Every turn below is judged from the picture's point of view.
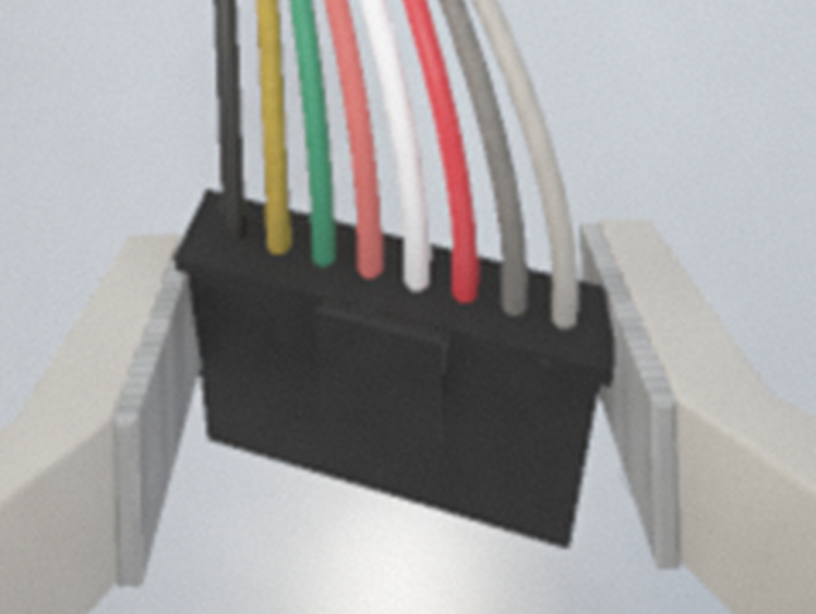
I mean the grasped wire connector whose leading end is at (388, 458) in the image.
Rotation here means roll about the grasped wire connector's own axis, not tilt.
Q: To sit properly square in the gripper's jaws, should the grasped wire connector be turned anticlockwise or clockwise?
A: anticlockwise
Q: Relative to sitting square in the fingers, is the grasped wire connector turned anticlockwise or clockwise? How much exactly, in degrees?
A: clockwise, 16°
